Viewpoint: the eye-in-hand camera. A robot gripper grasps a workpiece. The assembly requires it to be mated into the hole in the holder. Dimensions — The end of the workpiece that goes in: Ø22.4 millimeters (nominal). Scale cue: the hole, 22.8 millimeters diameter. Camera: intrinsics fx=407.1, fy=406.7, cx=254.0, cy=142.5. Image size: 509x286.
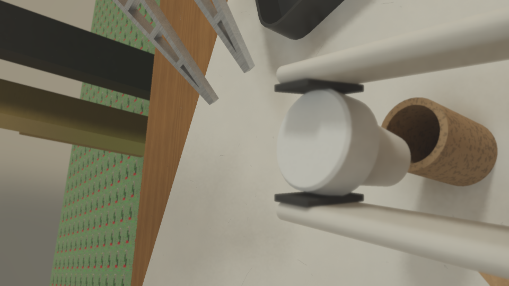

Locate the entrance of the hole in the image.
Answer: (410, 134)
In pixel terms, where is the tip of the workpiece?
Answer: (387, 160)
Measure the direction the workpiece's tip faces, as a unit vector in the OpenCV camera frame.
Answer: [0.81, 0.20, 0.56]
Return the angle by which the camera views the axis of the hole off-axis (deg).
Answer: 35 degrees
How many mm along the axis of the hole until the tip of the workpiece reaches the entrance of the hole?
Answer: 15 mm
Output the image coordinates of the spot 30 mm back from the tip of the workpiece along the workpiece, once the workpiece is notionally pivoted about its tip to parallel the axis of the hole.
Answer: (328, 143)
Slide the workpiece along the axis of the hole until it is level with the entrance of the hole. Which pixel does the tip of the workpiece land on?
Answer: (411, 167)
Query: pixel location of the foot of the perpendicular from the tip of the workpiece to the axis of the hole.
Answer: (387, 125)
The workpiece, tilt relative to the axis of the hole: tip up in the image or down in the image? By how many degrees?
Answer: 0 degrees
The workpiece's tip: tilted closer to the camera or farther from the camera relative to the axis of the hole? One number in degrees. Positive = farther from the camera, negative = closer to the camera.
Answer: -1
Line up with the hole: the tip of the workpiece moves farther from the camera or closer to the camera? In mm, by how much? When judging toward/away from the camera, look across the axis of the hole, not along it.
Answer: Farther, 5 mm
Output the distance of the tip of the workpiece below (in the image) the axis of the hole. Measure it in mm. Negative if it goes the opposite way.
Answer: 12
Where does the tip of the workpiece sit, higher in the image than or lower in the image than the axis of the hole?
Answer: Lower
